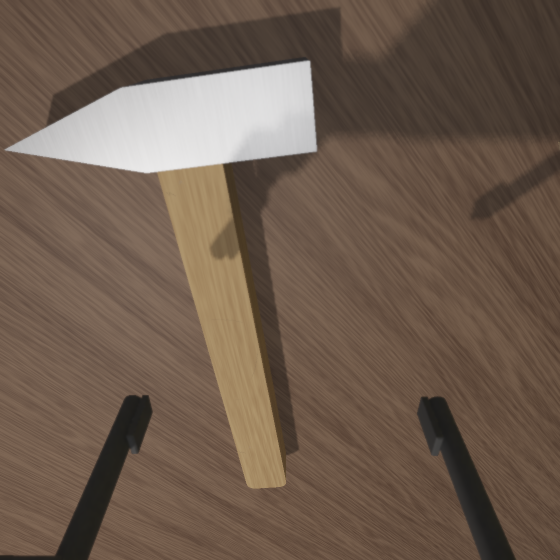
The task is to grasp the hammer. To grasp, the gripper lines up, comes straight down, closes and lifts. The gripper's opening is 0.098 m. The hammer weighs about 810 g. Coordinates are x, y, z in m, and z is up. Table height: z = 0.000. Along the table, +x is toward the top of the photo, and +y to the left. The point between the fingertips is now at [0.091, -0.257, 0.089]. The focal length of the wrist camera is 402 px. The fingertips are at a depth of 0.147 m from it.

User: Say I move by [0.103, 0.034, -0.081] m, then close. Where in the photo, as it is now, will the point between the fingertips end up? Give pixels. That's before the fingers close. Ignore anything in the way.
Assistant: [201, 70]

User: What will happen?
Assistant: It slips out as the fingers close.

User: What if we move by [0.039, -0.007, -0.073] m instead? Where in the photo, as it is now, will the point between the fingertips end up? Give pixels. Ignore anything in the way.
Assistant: [299, 225]

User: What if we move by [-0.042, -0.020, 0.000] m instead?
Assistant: [332, 474]
